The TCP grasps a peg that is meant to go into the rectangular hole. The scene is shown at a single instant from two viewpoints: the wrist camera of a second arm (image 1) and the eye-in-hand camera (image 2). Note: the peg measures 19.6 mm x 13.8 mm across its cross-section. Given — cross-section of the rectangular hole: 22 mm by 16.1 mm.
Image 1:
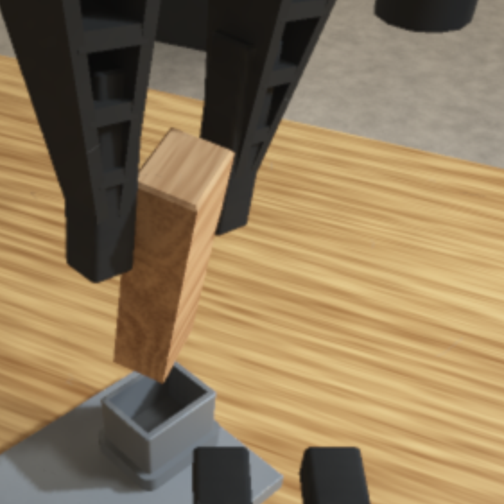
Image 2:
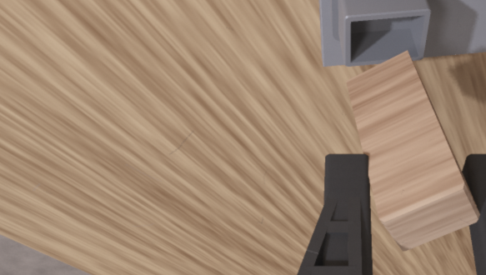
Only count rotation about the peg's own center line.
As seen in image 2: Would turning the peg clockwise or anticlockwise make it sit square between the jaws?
clockwise

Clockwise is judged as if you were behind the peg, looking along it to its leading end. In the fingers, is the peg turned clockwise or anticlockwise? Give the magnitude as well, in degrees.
26 degrees anticlockwise

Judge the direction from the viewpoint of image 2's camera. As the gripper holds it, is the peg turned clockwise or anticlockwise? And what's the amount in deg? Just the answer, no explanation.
26 degrees anticlockwise

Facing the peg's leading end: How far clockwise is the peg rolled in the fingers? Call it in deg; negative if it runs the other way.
26
